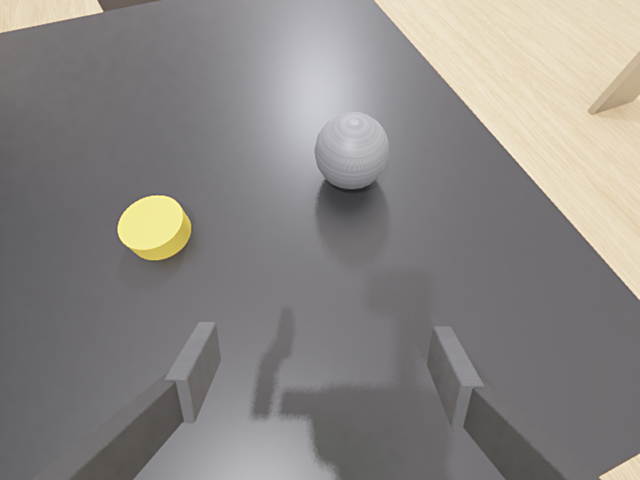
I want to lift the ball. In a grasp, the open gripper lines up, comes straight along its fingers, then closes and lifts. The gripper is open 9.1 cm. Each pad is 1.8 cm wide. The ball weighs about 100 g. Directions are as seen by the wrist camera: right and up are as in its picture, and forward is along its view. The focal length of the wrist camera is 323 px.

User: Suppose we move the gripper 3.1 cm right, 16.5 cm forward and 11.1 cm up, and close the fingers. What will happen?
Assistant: It's held firmly, and lifts cleanly.

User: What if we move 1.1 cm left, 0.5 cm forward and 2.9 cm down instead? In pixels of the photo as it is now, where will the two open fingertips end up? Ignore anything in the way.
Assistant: (199, 403) and (401, 407)

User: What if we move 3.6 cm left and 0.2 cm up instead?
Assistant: (136, 338) and (345, 342)

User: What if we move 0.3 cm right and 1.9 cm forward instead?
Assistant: (237, 329) and (422, 333)

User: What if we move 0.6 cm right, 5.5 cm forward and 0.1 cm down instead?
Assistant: (256, 315) and (407, 317)
